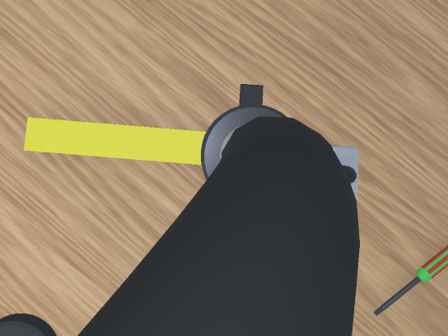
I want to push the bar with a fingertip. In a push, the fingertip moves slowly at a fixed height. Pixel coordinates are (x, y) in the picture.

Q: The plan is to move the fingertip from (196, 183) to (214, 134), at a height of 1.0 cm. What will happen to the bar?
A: It slides, and turns counterclockwise by about 15° (seen from above).

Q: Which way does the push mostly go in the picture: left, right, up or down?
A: up
